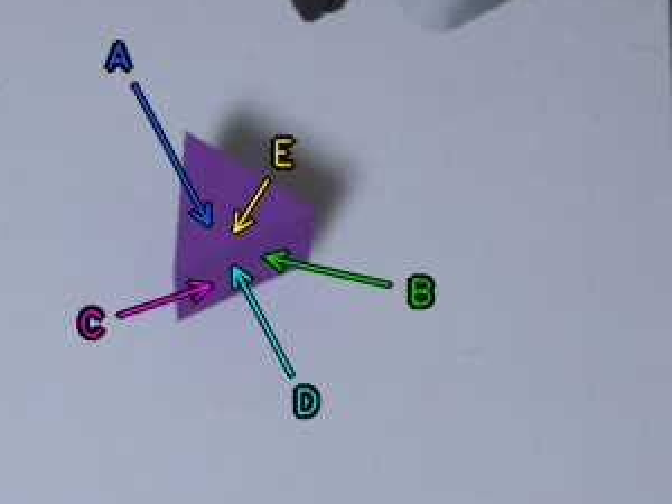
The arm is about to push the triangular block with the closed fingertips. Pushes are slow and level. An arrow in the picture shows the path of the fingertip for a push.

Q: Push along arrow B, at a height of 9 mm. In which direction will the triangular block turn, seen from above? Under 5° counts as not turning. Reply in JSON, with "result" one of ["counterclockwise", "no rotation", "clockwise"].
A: {"result": "counterclockwise"}
